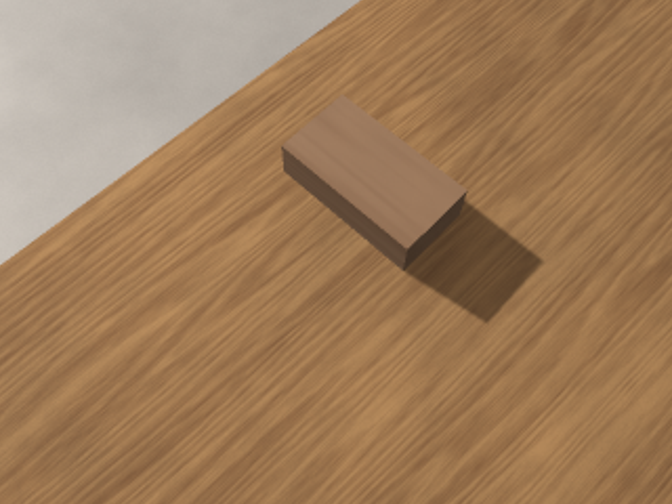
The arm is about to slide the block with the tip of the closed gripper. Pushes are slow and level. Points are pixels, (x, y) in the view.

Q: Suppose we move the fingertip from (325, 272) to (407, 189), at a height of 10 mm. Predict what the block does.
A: It slides, and turns counterclockwise by about 40° (seen from above).
